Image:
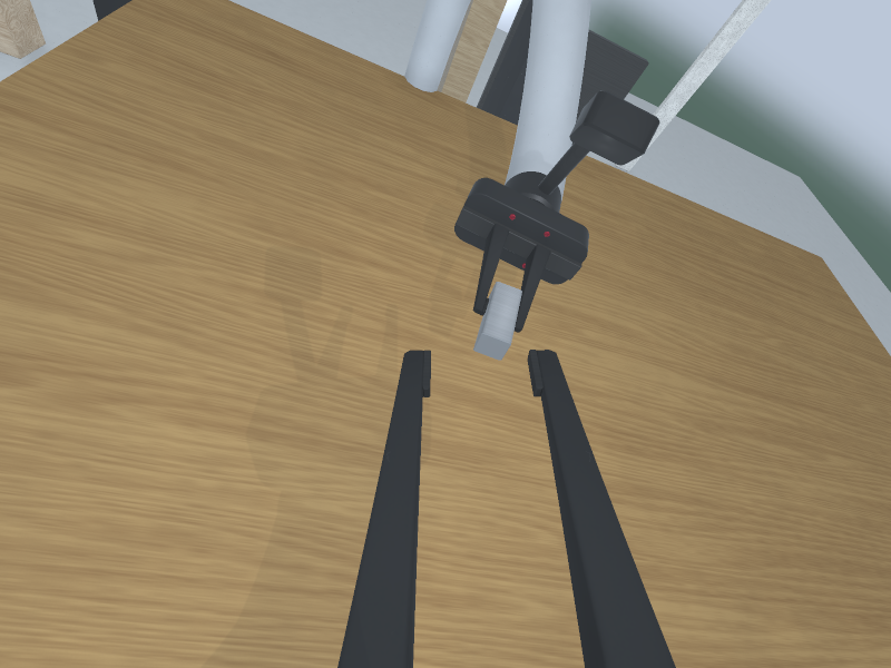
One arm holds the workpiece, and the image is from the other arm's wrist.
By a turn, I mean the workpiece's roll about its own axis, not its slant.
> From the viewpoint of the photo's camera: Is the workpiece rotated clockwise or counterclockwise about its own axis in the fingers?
Counterclockwise
